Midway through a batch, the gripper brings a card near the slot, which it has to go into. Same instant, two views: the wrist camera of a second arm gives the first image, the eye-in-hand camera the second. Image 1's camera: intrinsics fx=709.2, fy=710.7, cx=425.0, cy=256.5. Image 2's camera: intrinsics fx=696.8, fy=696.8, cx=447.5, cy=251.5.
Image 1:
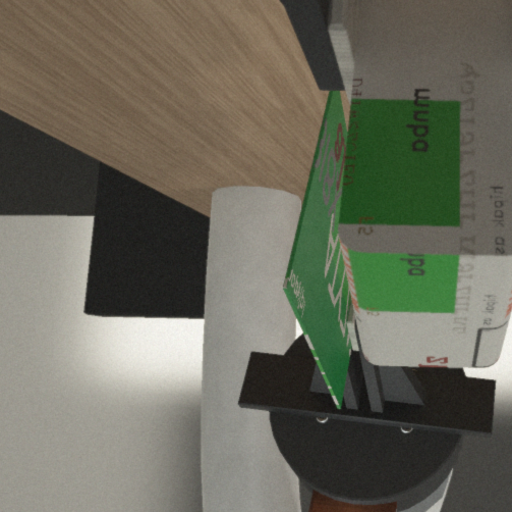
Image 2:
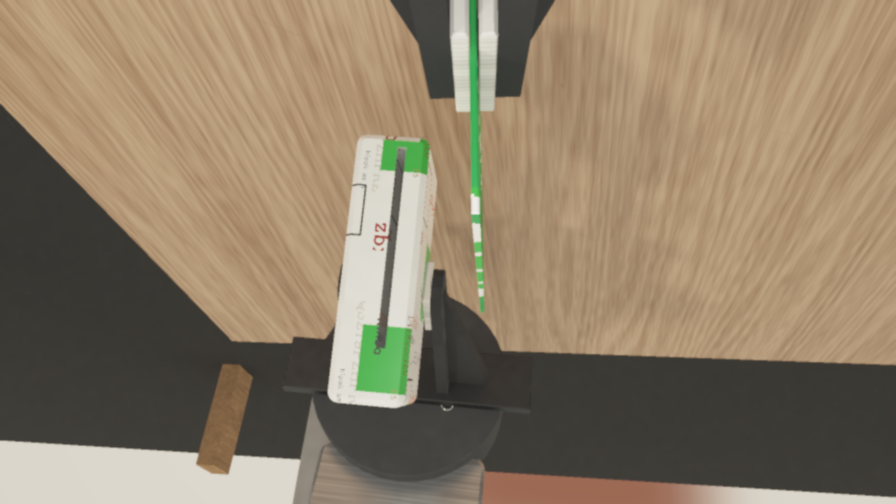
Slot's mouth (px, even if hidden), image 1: (421, 140)
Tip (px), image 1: (311, 172)
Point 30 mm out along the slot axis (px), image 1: (421, 228)
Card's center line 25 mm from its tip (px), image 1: (328, 230)
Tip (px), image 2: (480, 200)
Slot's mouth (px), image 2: (391, 245)
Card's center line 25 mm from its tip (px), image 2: (479, 165)
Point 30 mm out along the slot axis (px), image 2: (375, 219)
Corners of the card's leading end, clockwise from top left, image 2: (477, 101), (480, 101), (484, 306), (480, 306)
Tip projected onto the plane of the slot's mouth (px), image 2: (480, 221)
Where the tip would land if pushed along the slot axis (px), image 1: (295, 101)
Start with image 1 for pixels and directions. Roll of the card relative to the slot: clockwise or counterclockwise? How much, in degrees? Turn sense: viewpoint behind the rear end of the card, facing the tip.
5° counterclockwise
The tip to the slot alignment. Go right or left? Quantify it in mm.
22 mm right
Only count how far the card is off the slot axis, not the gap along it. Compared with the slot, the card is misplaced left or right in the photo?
Left
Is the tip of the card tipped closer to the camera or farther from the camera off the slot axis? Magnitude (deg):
1° closer
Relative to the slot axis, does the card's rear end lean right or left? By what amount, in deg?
1° right
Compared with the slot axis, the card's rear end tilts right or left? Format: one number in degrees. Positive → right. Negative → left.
1
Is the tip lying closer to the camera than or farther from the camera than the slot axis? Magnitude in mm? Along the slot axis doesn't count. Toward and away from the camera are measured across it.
12 mm farther
